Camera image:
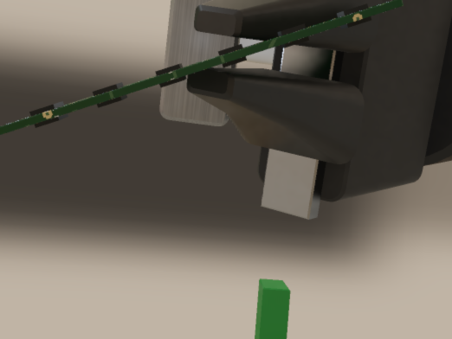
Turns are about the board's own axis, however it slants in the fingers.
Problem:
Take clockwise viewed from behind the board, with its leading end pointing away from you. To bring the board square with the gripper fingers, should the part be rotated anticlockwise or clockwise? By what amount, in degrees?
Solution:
anticlockwise, 26°
